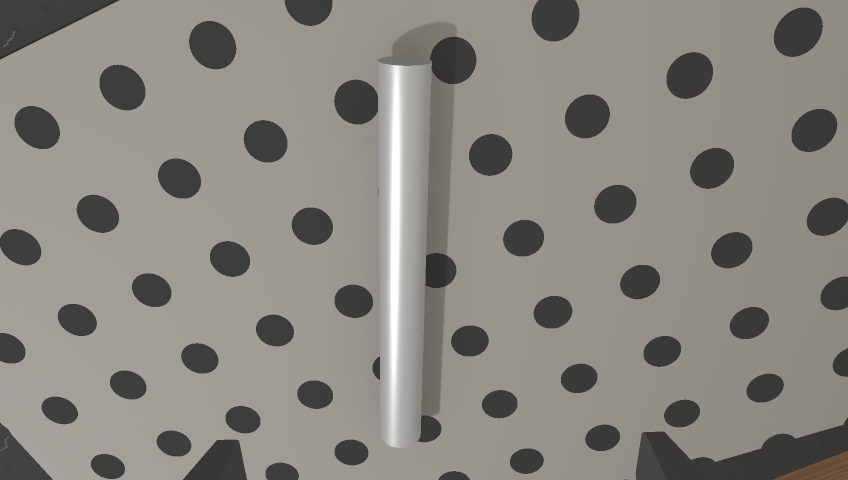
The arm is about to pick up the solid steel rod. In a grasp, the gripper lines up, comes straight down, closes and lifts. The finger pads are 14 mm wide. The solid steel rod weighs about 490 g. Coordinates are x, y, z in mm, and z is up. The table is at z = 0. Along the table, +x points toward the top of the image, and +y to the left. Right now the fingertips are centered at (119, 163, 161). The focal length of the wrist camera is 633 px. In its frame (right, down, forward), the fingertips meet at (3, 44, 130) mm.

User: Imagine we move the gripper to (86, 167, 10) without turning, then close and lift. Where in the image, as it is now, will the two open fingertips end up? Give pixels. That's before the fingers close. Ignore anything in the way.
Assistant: (331, 262) and (513, 257)

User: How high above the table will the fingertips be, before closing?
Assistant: 10 mm

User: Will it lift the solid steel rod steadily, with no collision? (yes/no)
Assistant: yes

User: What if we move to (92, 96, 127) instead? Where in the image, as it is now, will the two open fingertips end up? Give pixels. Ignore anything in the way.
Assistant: (533, 442) and (832, 436)

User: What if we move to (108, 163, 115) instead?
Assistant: (291, 366) and (582, 360)

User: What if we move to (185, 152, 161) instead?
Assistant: (259, 150) and (769, 137)
